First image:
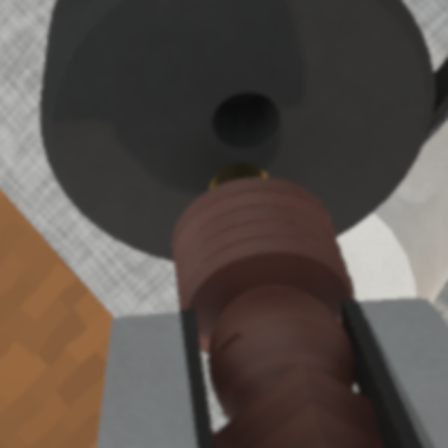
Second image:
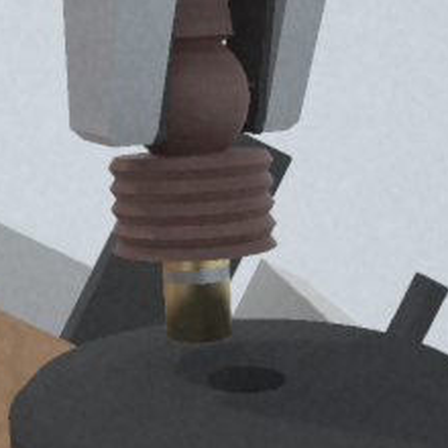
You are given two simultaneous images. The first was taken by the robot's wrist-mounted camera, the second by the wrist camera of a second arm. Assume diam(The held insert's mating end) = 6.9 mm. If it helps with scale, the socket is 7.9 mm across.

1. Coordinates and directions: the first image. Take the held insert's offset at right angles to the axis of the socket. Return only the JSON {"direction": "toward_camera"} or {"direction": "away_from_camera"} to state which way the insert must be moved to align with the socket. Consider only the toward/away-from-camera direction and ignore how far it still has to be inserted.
{"direction": "toward_camera"}
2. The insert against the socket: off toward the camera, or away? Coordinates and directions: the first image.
away
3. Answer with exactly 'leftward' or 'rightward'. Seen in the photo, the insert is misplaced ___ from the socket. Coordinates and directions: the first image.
leftward
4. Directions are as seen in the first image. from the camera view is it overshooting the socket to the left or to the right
to the left
